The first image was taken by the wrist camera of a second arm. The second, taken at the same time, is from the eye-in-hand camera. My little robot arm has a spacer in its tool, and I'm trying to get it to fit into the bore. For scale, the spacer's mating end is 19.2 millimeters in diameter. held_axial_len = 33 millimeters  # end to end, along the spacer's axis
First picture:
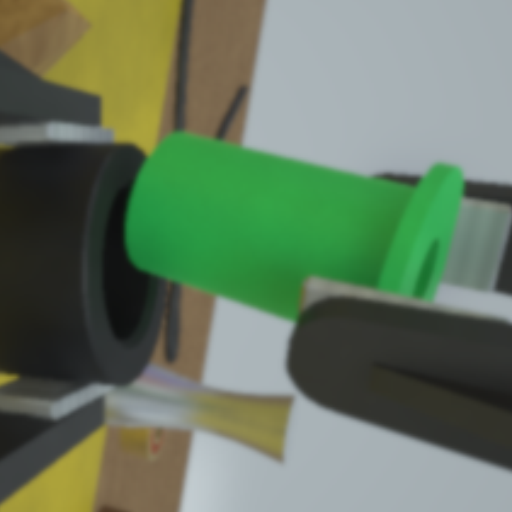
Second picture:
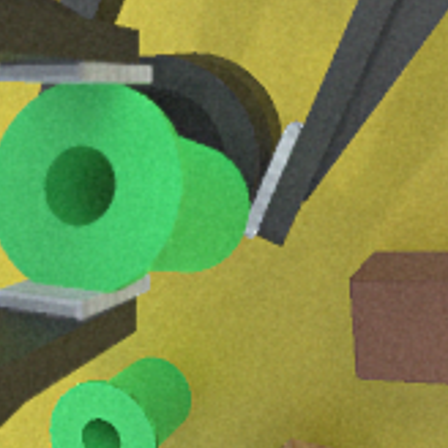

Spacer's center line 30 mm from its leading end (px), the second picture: (92, 188)
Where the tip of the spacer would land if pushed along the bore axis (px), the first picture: (142, 201)
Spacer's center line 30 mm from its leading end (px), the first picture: (394, 270)
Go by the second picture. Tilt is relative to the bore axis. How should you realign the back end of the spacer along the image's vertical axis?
Tilt it down
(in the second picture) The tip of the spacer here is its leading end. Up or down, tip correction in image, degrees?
Up 14°
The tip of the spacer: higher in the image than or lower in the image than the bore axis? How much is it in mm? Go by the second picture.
Lower, 6.5 mm
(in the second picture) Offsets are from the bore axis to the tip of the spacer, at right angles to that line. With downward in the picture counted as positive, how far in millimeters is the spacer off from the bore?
+6.5 mm
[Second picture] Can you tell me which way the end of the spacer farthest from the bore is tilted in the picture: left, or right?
Left
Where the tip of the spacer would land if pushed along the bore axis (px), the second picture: (191, 204)
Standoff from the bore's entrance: 3.1 mm
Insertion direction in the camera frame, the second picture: [0.34, -0.09, 0.94]
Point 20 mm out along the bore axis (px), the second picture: (115, 178)
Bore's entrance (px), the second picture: (152, 160)
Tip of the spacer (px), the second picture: (187, 207)
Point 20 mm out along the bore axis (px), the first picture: (289, 268)
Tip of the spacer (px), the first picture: (164, 201)
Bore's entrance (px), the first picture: (133, 263)
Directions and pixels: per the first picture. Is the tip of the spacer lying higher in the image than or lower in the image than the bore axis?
Higher
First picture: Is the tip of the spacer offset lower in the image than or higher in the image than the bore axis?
Higher
